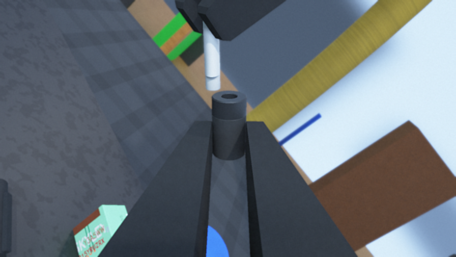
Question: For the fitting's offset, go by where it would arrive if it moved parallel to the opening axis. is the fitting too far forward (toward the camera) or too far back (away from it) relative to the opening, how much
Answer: too far back, 7.8 mm

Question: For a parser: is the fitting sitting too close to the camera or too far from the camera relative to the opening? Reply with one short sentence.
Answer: It is too far from the camera.

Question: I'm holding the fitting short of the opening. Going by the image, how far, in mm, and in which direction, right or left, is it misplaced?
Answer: 6.2 mm, left

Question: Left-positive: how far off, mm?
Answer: 6.2 mm

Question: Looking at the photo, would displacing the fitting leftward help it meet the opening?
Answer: No
